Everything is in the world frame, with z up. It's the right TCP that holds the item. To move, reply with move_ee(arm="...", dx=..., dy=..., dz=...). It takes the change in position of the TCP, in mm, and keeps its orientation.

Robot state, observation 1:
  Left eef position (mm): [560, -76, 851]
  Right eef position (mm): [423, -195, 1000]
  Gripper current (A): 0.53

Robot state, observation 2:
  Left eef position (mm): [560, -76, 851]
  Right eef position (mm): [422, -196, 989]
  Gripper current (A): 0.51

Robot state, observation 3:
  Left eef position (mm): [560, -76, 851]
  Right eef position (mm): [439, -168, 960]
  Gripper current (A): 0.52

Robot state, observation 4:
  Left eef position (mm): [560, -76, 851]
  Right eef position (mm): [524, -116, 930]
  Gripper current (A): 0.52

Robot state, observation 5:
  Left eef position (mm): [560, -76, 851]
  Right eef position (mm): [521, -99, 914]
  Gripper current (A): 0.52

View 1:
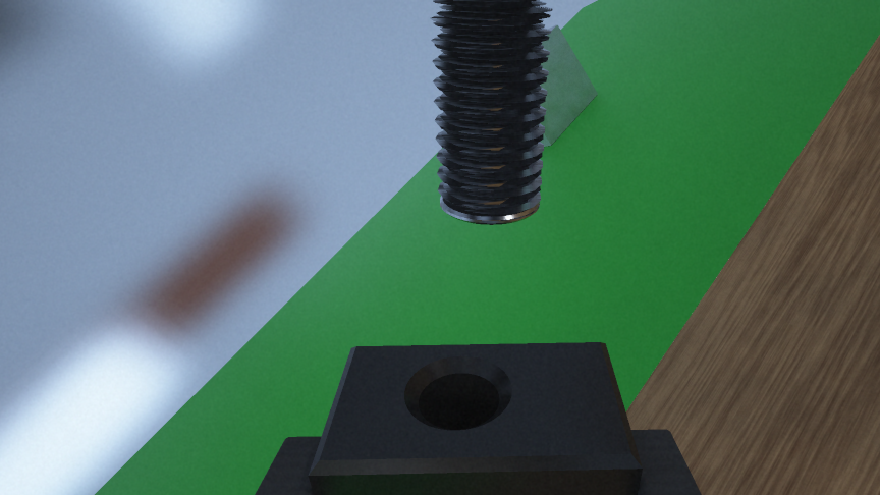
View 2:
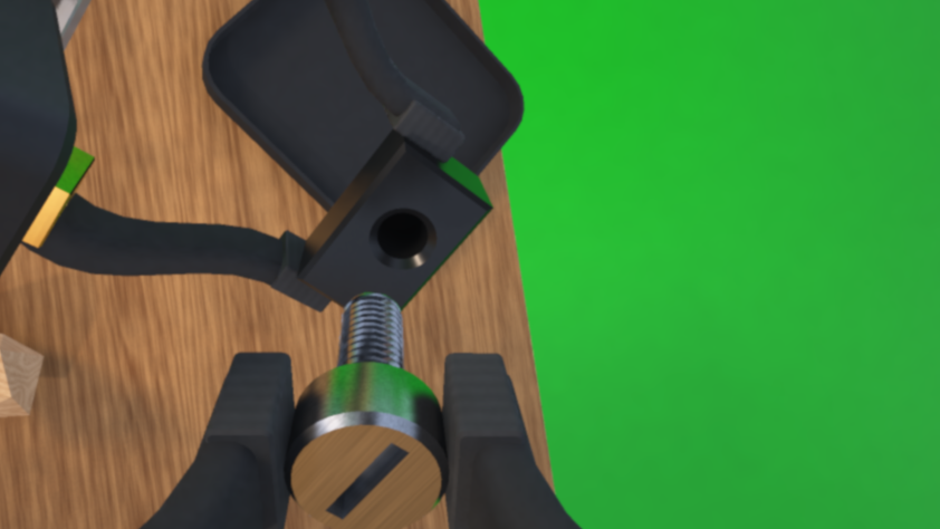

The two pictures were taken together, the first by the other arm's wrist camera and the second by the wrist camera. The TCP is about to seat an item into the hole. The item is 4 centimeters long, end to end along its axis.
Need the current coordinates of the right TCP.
[521, -99, 914]

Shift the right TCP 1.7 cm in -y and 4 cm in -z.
move_ee(arm="right", dx=0, dy=-17, dz=-40)

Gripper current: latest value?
0.52 A
